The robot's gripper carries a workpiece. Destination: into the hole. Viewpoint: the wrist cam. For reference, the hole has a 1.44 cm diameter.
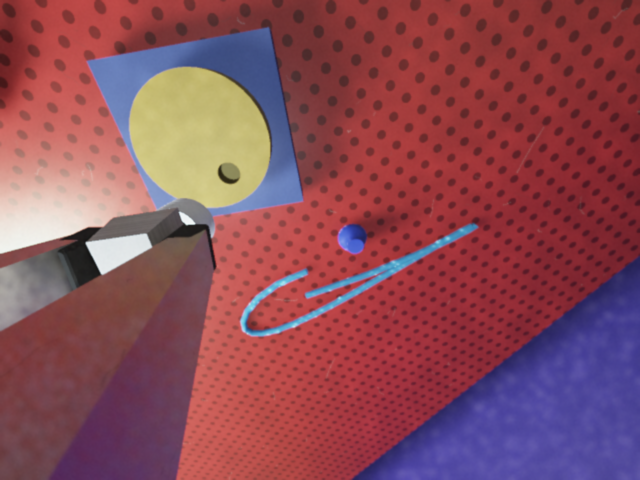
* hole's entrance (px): [229, 173]
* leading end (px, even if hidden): [199, 215]
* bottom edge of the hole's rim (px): [230, 184]
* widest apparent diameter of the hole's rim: 24 px
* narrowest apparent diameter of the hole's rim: 21 px
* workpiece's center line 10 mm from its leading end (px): [189, 222]
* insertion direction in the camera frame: [-0.06, -0.49, 0.87]
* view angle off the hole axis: 21°
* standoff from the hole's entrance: 63.1 mm
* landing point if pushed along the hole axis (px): [228, 173]

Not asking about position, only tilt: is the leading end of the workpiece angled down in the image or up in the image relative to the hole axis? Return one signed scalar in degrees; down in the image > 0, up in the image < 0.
7

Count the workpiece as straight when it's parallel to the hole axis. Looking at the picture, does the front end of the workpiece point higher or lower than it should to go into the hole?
lower

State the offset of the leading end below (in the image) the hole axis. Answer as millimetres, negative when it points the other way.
0.1
